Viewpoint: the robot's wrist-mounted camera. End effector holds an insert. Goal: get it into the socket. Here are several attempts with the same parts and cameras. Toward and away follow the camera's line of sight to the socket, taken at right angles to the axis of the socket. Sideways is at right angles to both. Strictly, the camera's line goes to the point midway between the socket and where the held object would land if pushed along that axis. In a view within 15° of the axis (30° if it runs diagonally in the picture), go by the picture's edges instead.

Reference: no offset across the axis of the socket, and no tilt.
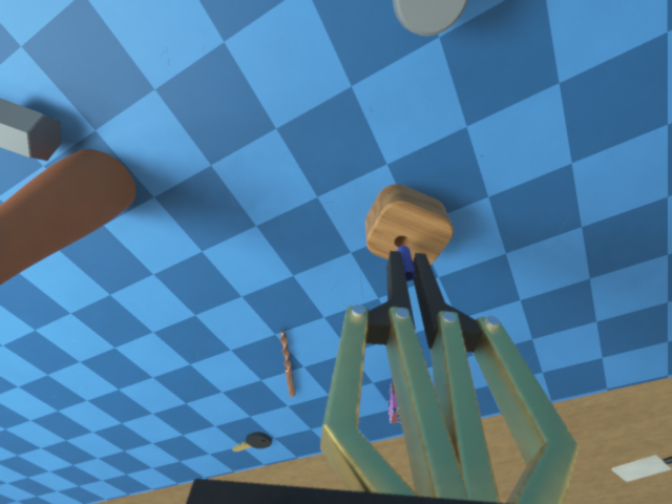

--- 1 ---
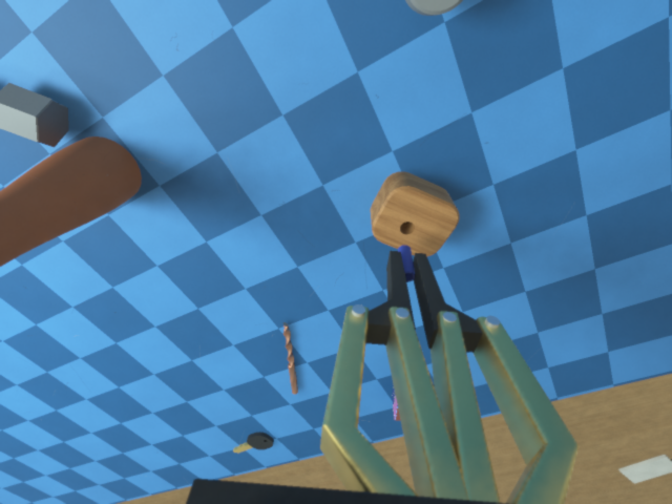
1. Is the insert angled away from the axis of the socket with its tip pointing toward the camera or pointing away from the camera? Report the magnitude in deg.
toward, 5°
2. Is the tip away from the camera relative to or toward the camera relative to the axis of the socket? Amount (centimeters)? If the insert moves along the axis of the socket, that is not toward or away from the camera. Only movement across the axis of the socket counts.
away, 0.4 cm
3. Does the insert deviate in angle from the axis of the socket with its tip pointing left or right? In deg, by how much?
right, 4°

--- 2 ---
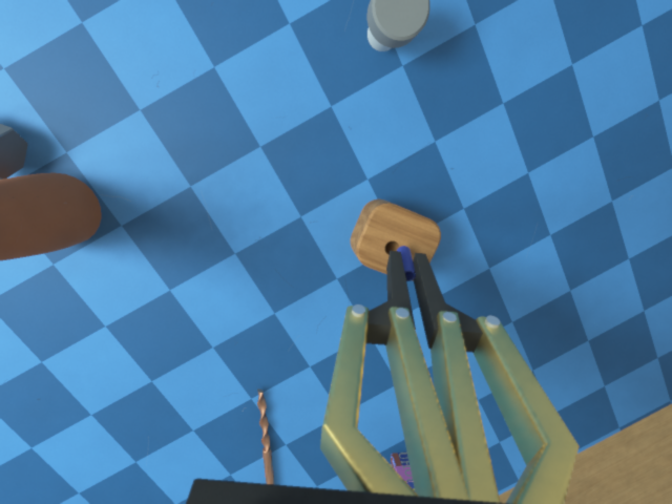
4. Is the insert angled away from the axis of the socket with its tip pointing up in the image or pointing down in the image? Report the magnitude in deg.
up, 20°
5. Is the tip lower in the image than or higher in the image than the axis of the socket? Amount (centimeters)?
lower, 0.1 cm
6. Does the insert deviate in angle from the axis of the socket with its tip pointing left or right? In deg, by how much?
right, 8°

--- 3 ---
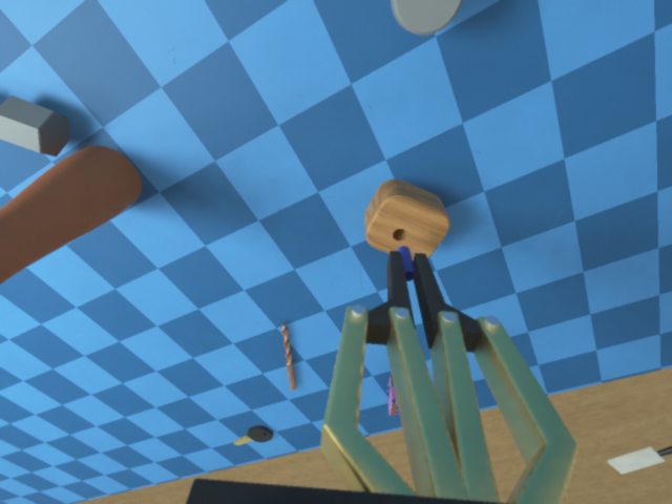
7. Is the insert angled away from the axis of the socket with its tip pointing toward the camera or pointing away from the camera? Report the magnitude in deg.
0°
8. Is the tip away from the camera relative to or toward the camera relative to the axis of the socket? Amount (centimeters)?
0.0 cm
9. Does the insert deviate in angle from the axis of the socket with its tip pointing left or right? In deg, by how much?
0°

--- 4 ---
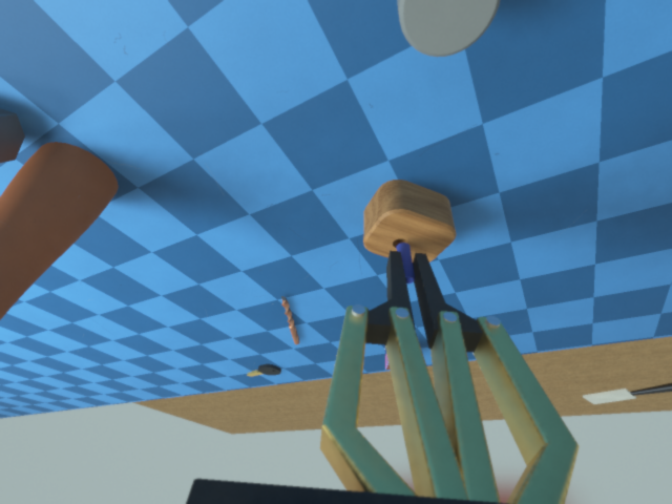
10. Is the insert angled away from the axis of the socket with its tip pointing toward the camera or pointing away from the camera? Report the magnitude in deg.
toward, 1°
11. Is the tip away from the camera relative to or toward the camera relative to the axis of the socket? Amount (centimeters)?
0.0 cm
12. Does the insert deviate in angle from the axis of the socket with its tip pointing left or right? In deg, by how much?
left, 3°

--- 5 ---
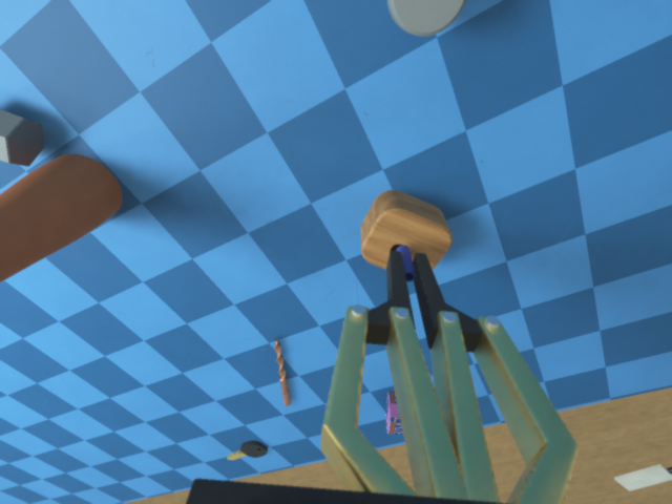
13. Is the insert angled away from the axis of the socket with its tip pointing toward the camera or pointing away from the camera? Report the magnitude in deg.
toward, 4°
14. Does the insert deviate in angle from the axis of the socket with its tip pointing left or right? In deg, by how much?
0°

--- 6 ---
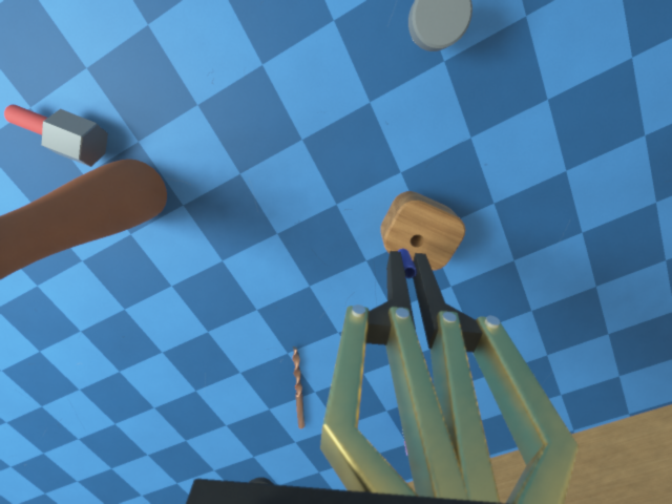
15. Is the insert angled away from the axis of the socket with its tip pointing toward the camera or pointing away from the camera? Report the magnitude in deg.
0°
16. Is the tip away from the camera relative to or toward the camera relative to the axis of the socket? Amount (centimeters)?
toward, 0.5 cm
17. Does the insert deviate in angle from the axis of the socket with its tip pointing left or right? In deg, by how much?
0°

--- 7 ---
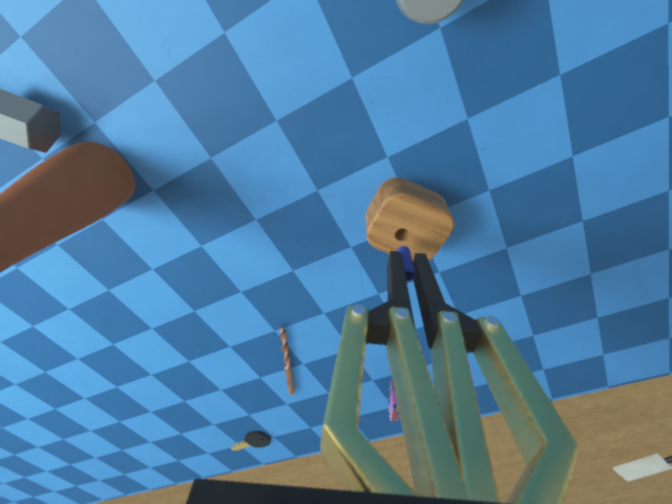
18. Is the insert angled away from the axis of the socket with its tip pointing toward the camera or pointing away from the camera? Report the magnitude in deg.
0°
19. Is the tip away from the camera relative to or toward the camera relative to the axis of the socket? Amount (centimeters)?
away, 0.3 cm
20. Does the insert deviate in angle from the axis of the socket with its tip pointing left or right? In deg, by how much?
0°
